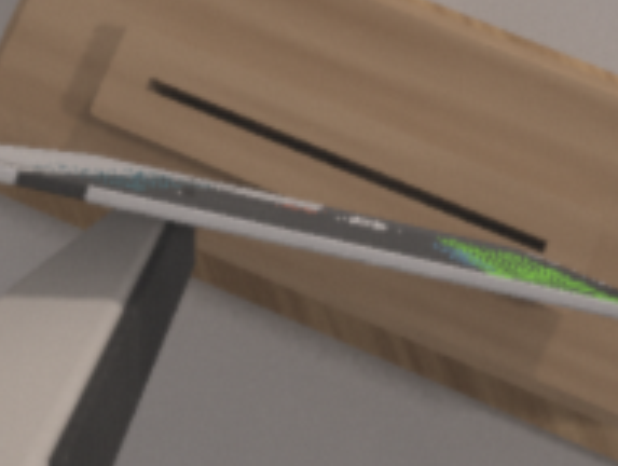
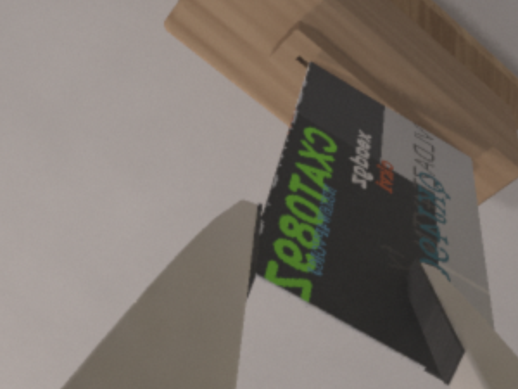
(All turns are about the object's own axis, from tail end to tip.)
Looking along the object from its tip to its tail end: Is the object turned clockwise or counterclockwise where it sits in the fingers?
Counterclockwise
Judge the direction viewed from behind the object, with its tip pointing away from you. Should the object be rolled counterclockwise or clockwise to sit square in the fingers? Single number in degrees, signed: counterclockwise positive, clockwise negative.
+11
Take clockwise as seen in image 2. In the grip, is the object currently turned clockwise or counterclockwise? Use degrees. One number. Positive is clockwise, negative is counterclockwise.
+11
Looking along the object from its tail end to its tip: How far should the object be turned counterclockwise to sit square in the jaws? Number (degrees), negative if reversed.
+11
